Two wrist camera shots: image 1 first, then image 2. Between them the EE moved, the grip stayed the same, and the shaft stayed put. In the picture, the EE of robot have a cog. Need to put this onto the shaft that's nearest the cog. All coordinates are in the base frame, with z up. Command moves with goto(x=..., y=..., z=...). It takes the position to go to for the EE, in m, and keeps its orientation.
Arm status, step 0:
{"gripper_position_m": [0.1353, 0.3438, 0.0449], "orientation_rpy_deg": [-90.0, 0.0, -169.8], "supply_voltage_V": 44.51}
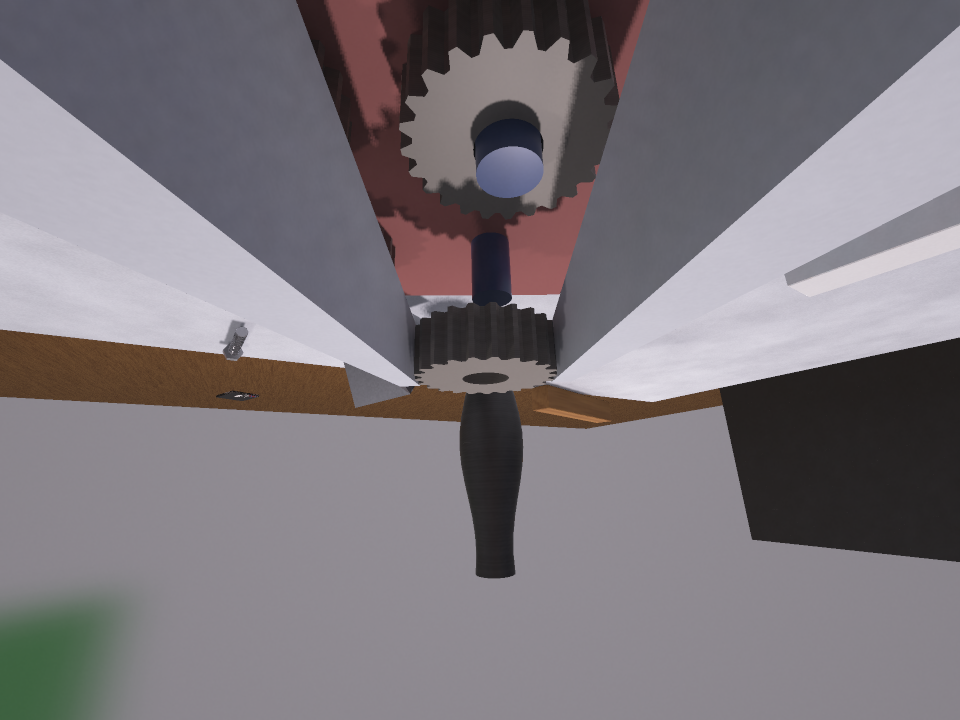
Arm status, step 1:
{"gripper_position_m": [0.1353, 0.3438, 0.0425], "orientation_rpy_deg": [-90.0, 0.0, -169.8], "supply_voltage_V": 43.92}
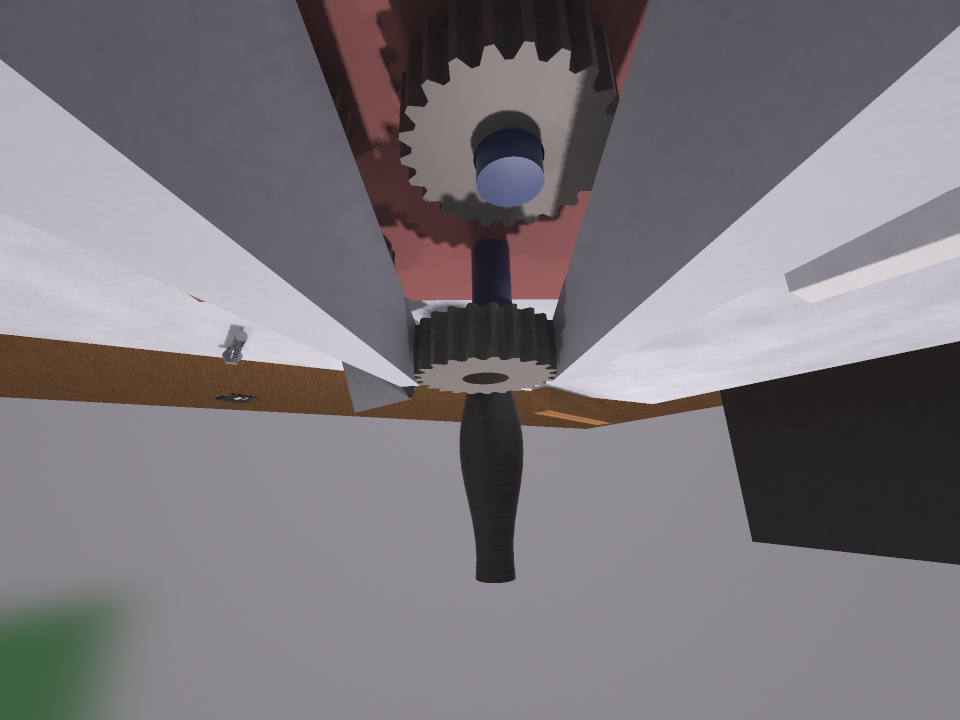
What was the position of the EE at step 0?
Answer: [0.1353, 0.3438, 0.0449]
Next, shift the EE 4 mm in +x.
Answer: goto(x=0.1393, y=0.3438, z=0.0425)
